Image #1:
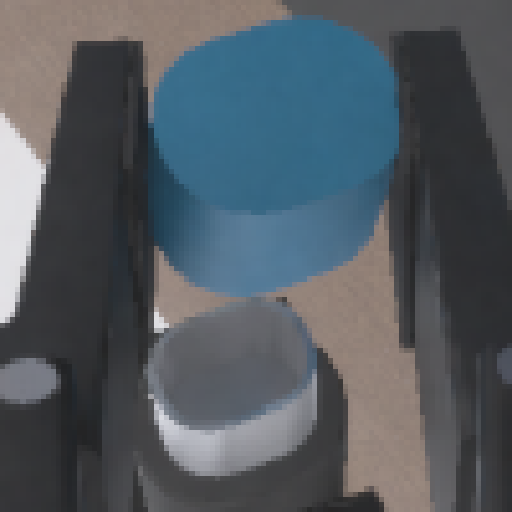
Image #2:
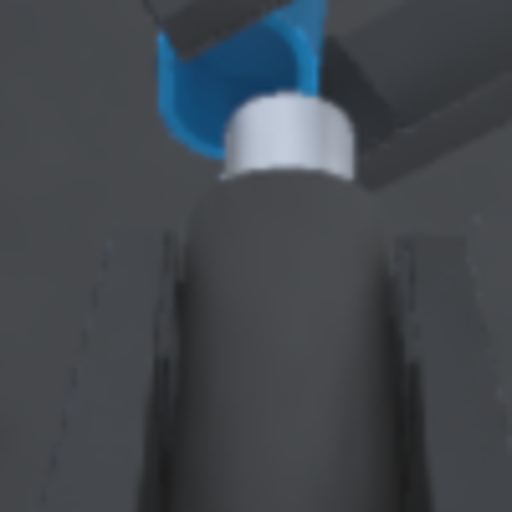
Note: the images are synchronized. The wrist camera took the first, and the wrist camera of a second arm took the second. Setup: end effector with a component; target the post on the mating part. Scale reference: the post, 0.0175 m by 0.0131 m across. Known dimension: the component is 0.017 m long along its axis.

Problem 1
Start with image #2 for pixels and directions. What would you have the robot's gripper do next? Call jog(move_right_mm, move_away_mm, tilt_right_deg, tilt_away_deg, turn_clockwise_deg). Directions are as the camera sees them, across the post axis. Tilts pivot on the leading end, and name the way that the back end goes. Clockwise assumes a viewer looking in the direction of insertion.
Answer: jog(6.1, -6.8, -4, -5, 1)
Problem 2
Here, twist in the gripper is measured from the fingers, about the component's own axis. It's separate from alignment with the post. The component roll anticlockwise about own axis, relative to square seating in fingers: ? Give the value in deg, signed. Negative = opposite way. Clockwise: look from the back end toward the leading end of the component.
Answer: 21
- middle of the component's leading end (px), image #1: [263, 203]
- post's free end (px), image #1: [231, 363]
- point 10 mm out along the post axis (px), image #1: [227, 322]
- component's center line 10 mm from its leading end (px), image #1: [272, 152]
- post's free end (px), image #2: [289, 158]
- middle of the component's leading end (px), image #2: [235, 85]
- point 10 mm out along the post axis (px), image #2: [290, 94]
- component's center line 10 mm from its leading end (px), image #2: [244, 36]
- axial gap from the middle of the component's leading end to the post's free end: 18.8 mm
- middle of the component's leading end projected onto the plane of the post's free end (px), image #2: [229, 202]
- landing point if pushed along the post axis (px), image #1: [268, 290]
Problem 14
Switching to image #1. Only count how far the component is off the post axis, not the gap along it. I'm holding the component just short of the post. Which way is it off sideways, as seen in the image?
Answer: Right.
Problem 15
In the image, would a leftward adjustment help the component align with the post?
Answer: Yes
